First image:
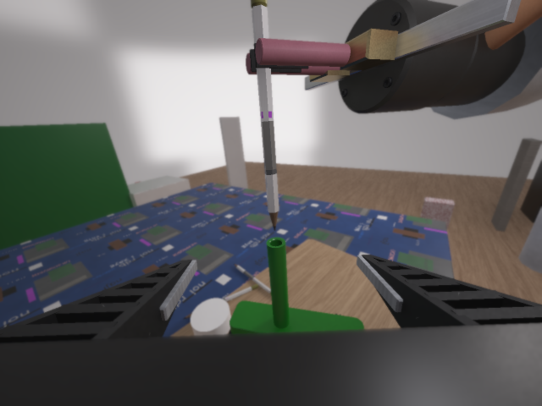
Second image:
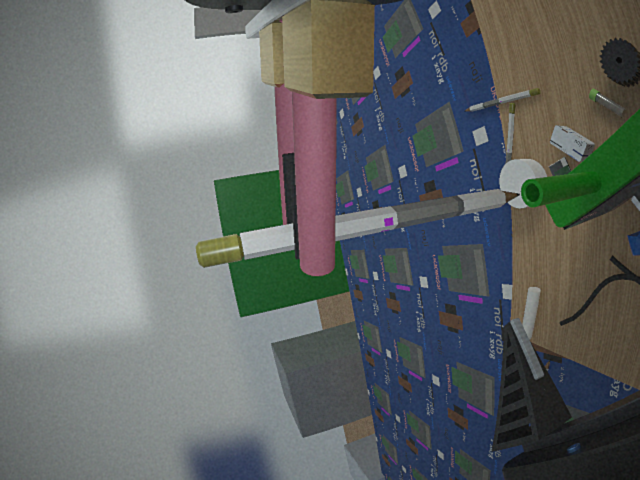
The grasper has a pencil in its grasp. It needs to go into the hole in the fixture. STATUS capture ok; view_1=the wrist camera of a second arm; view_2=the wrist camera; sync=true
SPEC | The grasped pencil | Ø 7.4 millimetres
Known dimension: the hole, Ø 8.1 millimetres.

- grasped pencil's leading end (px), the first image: (274, 230)
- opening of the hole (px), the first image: (276, 242)
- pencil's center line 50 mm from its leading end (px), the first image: (269, 153)
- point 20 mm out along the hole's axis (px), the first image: (274, 215)
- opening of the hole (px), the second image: (531, 193)
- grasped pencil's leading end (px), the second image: (519, 194)
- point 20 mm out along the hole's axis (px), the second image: (505, 198)
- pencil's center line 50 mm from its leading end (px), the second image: (433, 210)
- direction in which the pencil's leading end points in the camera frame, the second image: [0.94, -0.19, 0.28]
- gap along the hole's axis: 8.8 mm
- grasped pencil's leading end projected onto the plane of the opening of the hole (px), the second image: (530, 192)
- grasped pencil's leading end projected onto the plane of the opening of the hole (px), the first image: (275, 241)
